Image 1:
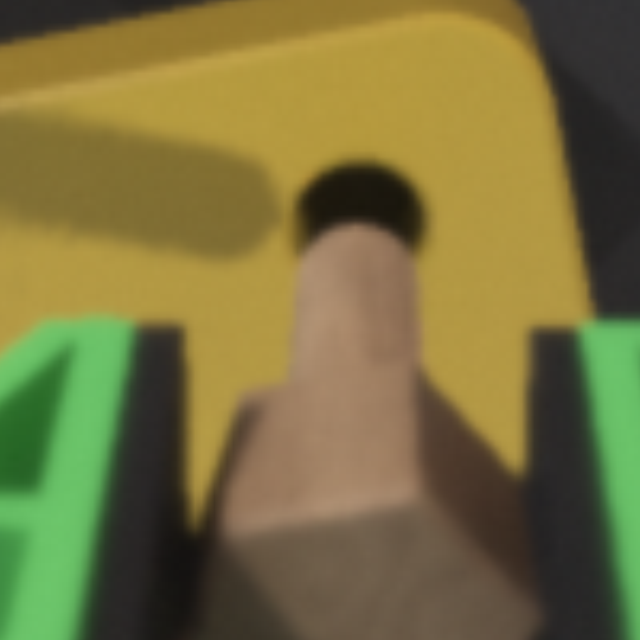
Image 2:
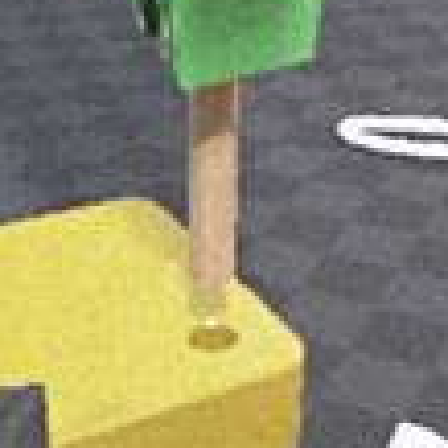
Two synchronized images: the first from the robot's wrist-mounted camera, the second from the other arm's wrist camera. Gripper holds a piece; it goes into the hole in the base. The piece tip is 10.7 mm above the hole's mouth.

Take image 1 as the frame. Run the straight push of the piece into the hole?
Yes. It's lined up and straight, so slide it straight in.
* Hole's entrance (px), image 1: (358, 231)
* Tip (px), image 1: (357, 283)
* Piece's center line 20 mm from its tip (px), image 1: (356, 403)
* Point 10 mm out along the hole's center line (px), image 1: (357, 280)
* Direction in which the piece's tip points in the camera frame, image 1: [0.01, -0.26, 0.96]
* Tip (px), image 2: (212, 276)
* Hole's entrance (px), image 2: (212, 335)
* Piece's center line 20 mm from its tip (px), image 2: (213, 154)
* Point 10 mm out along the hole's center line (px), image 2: (212, 280)
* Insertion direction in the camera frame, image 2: [-0.05, 0.86, 0.51]
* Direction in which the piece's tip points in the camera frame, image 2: [-0.06, 0.86, 0.51]
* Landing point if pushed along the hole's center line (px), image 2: (212, 335)
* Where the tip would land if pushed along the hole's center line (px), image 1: (358, 231)
